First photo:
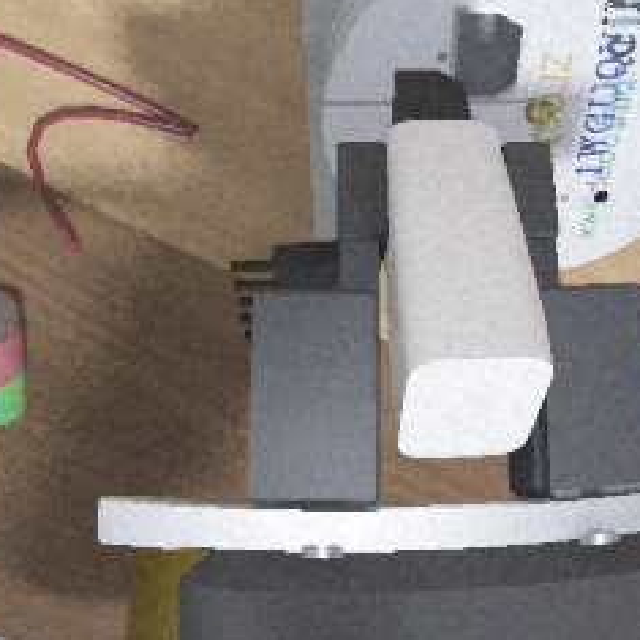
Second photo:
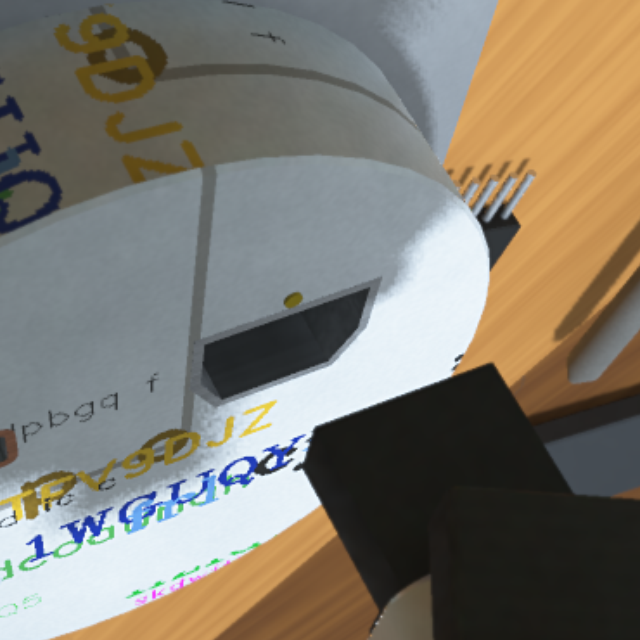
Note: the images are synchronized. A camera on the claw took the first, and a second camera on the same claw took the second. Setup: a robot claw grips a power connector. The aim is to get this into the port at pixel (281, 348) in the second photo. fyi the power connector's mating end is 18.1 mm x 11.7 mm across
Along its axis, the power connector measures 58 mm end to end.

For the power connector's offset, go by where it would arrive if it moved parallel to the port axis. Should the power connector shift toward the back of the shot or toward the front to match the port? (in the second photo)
Toward the back
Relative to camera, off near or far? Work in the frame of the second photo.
Near
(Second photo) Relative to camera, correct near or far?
Far
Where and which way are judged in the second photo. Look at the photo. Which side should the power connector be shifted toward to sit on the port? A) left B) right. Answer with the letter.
A
